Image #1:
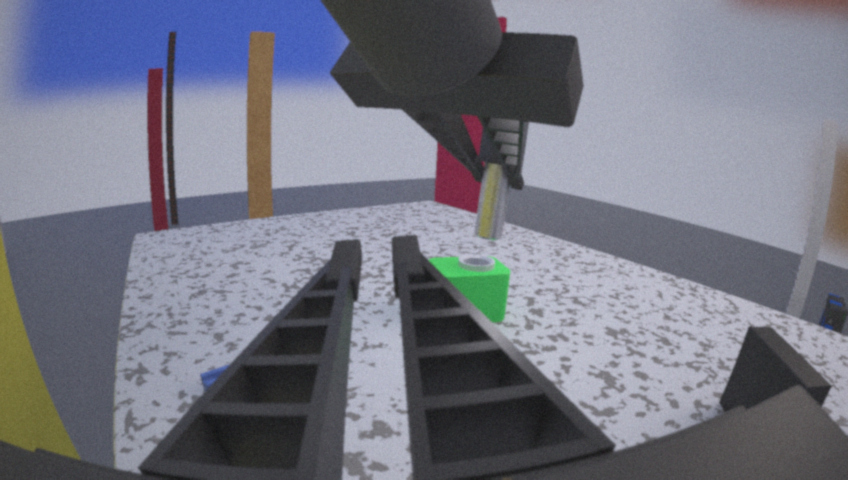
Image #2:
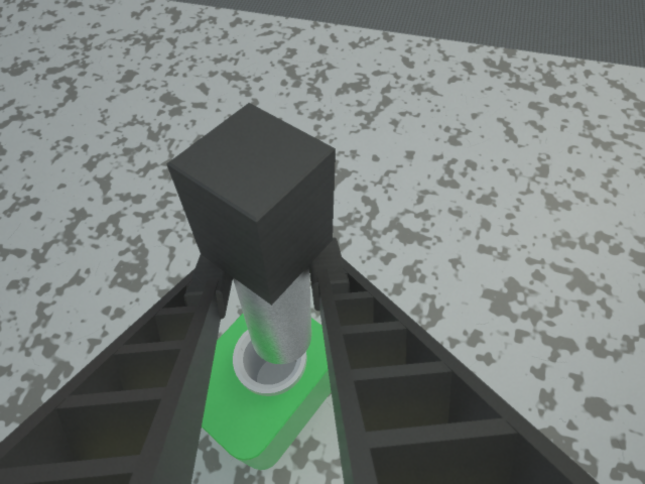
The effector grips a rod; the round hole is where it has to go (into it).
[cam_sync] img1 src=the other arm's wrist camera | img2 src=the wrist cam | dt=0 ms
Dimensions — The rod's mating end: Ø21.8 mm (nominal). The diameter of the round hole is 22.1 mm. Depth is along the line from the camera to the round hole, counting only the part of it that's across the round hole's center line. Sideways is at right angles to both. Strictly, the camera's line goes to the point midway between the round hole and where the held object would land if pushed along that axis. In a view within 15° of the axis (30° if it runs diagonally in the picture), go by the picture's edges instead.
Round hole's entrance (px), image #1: [476, 259]
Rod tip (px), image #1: [487, 237]
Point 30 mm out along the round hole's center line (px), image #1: [479, 223]
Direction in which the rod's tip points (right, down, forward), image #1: [-0.13, 0.96, 0.23]
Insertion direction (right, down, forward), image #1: [-0.04, 0.96, 0.27]
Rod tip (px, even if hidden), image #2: [282, 337]
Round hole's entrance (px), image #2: [269, 355]
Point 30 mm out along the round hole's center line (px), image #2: [257, 329]
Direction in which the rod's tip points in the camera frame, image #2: [0.00, 0.58, 0.82]
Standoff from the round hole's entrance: 20.4 mm
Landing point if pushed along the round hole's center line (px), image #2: [287, 354]
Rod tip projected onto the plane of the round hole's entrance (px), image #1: [485, 261]
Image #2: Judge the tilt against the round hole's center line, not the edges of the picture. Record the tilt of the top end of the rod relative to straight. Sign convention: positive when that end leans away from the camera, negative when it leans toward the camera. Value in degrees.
3°
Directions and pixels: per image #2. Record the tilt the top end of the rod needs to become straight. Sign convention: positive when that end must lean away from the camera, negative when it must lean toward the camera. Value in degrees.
-3°
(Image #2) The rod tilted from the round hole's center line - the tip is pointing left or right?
Left
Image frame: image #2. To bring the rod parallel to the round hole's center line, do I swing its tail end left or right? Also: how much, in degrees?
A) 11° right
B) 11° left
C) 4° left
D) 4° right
C
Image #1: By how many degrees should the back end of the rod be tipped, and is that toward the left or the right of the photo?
4°, toward the left.
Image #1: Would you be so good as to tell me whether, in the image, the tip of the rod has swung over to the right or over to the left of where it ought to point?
It has swung 4° over to the left.
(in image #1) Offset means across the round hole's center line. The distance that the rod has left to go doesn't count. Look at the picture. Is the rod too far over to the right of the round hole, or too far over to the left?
right
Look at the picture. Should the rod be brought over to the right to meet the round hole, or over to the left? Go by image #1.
left
